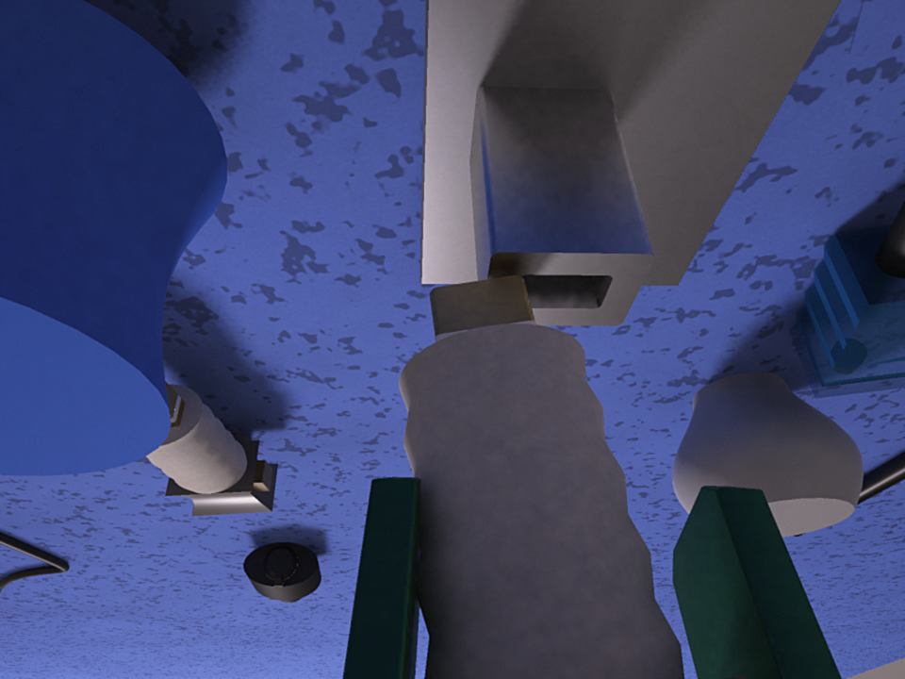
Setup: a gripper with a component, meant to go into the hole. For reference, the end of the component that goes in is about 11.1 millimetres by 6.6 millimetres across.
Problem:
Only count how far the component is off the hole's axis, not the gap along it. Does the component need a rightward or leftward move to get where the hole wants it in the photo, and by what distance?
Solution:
Rightward, 10.3 mm
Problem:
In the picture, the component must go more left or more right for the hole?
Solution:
More right
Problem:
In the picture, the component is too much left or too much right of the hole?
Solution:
Too much left
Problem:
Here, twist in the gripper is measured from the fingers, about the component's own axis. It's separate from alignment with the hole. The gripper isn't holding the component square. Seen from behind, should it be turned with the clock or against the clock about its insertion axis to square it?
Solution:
It should be turned with the clock.
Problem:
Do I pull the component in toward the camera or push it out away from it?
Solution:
Push it out away from the camera, 3.6 mm.
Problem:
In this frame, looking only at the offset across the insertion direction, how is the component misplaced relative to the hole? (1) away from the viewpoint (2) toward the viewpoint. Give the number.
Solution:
2
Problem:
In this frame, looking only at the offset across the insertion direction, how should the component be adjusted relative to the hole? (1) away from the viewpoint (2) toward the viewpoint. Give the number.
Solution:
1
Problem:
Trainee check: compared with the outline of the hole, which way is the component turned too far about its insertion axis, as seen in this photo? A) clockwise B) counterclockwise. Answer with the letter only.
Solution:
B
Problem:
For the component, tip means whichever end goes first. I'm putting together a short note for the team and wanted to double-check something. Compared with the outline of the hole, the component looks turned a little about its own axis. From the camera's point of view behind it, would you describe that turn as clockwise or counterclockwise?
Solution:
Counterclockwise
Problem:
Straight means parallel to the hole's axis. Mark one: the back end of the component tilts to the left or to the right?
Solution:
right
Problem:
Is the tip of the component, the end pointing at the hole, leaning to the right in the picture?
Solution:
No
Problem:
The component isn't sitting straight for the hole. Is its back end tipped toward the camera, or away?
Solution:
Toward
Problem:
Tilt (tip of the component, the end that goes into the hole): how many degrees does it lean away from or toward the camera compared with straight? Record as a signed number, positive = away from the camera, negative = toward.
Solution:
6°
